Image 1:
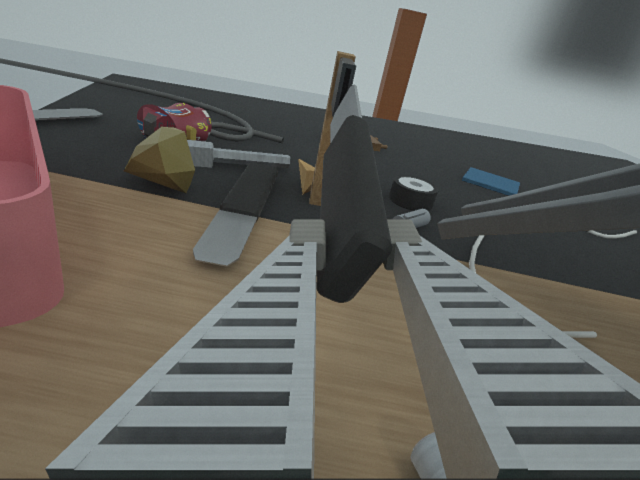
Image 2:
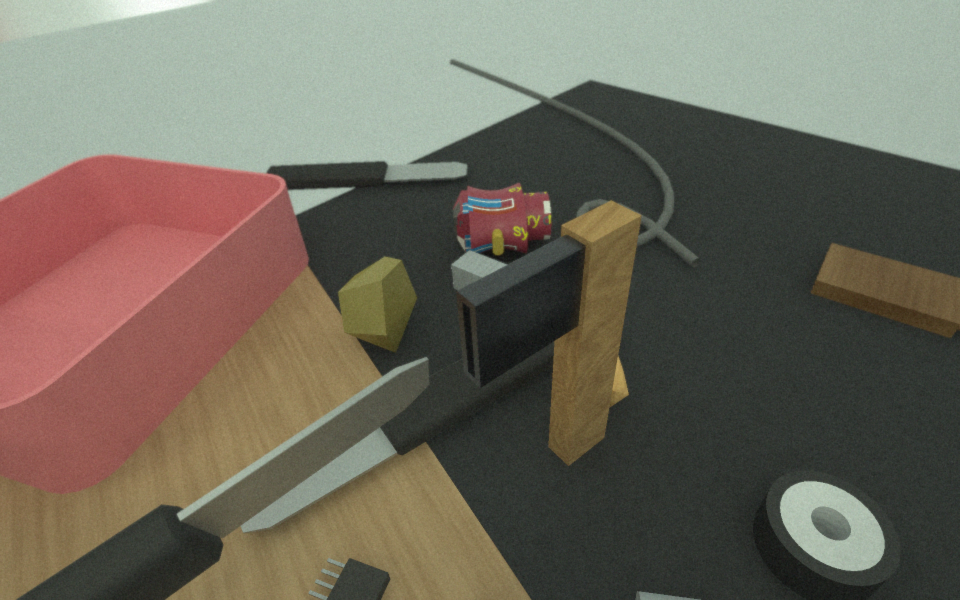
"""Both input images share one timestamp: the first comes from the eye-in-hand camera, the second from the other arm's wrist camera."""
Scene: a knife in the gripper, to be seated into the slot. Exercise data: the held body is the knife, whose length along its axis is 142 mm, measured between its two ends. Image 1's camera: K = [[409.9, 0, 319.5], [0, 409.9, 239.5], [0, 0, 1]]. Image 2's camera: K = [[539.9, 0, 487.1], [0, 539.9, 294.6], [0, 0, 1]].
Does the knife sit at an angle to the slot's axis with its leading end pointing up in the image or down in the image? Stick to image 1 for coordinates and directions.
up
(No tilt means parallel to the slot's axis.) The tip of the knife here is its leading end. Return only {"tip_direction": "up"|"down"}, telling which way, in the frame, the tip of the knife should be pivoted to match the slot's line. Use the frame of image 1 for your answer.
{"tip_direction": "down"}
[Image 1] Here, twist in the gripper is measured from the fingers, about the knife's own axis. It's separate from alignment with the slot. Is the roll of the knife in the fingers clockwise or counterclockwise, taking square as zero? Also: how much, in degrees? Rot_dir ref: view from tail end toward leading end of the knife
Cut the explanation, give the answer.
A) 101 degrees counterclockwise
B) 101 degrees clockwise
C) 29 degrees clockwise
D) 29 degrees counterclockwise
C
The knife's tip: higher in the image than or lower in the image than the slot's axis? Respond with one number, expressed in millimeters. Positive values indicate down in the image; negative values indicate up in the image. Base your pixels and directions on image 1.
2.3
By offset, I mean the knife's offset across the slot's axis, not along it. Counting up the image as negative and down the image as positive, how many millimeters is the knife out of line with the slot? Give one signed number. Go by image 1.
+2.3 mm
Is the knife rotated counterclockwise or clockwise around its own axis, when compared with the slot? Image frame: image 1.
clockwise
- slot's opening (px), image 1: (344, 92)
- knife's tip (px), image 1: (343, 100)
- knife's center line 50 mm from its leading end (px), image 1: (345, 135)
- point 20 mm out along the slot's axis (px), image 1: (345, 98)
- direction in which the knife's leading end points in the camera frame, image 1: [0.03, -0.57, 0.82]
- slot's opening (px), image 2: (469, 342)
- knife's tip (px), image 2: (427, 371)
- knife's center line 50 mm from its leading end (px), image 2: (232, 505)
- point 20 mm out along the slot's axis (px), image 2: (400, 381)
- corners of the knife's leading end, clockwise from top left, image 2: (426, 356), (428, 359), (429, 384), (427, 382)
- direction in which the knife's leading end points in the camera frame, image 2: [0.77, -0.51, 0.38]
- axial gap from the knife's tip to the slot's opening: 12.3 mm
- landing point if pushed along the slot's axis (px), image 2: (468, 347)
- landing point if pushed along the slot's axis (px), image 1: (342, 96)
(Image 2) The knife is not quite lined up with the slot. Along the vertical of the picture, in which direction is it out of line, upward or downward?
Downward
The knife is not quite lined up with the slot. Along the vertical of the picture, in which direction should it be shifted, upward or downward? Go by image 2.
Upward
